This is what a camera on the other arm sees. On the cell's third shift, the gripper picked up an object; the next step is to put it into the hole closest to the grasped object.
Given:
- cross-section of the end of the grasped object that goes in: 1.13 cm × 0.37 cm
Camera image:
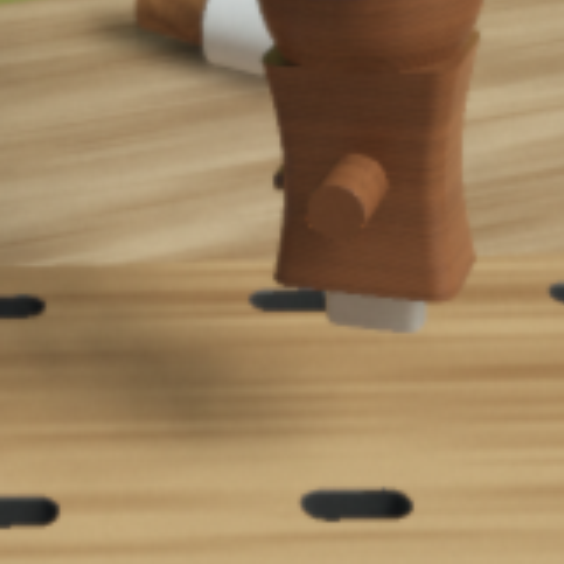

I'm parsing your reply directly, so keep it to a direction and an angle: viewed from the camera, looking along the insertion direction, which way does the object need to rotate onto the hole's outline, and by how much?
counterclockwise 28°
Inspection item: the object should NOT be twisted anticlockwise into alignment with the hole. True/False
False
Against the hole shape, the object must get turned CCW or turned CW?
CCW
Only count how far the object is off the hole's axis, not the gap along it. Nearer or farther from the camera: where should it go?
nearer
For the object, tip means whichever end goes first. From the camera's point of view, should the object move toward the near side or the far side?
Toward the near side.
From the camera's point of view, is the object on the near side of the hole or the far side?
The far side.
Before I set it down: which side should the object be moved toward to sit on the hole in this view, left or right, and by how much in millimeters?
Right, 1 millimeter
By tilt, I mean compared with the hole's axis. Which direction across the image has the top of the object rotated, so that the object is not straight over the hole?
Left
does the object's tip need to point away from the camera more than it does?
yes
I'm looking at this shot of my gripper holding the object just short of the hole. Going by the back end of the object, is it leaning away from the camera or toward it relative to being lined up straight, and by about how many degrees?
Away from the camera, 3°
